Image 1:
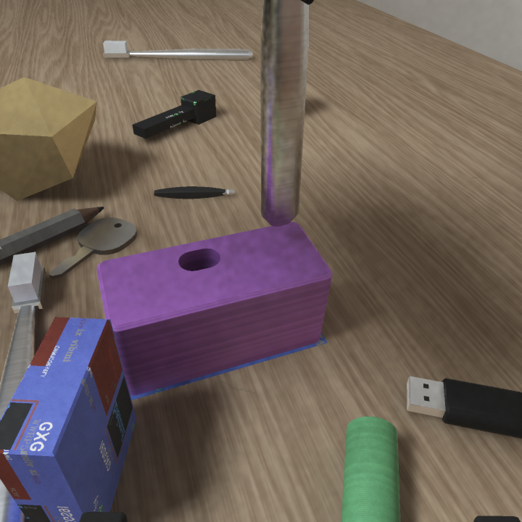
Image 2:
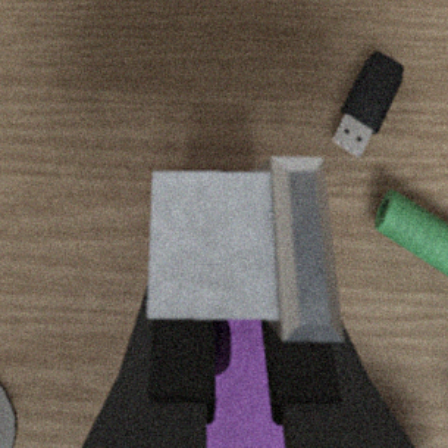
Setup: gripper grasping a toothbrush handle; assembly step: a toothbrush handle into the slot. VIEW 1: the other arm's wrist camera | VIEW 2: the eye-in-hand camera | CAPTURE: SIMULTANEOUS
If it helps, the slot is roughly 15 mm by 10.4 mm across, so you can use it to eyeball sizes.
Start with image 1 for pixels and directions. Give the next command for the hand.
Swing the toothbrush handle's back end 3 degrees right, pivoting on its leading end. Shift the toothbrush handle 28.5 mm left and 11.0 mm towards the camera. Then slide it straight in.
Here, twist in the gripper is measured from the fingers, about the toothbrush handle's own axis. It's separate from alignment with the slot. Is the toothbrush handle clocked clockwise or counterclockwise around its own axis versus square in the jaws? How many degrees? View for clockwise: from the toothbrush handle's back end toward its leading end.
0 degrees
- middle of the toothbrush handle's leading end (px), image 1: (279, 221)
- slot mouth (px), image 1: (199, 259)
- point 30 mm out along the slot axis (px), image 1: (194, 188)
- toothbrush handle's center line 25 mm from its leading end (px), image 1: (281, 159)
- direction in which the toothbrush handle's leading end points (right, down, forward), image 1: [0.00, 0.74, 0.67]
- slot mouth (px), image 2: (213, 342)
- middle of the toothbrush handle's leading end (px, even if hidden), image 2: (211, 222)
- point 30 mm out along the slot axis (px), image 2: (222, 362)
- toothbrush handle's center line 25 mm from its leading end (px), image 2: (215, 223)
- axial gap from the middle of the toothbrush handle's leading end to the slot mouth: 9.2 mm
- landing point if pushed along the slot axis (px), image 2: (209, 223)
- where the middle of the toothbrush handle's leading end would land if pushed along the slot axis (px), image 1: (278, 240)
